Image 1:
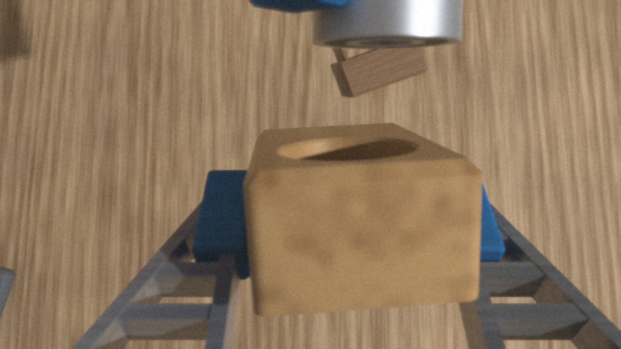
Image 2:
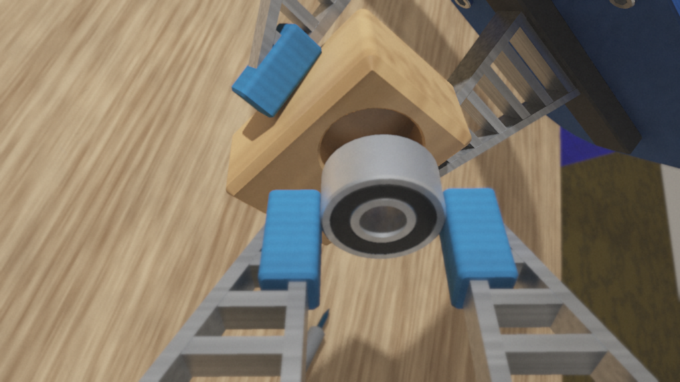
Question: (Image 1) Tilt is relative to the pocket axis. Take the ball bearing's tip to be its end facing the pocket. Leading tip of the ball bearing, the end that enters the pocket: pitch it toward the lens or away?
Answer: Away
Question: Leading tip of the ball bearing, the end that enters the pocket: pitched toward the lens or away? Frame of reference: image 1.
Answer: Toward the lens
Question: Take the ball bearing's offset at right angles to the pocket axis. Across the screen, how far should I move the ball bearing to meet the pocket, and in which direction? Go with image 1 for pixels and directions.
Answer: 4.8 mm to the left
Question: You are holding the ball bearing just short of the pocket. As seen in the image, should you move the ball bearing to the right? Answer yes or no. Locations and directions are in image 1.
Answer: No
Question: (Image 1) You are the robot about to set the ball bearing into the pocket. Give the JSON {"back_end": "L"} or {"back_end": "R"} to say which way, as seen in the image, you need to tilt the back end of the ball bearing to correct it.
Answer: {"back_end": "L"}
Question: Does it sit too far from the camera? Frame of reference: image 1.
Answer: No.
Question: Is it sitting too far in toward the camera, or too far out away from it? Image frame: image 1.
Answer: Too far in toward the camera
